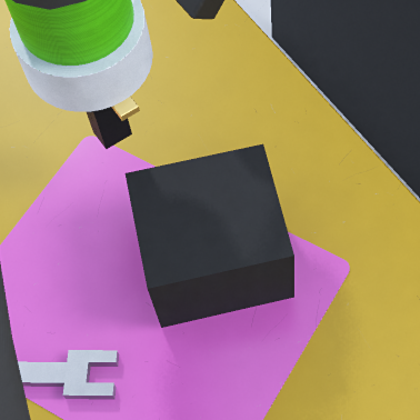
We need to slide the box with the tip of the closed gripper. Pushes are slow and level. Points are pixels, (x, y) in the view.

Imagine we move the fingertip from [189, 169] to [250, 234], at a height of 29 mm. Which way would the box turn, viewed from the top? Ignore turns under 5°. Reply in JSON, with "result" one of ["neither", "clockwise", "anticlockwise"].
{"result": "clockwise"}
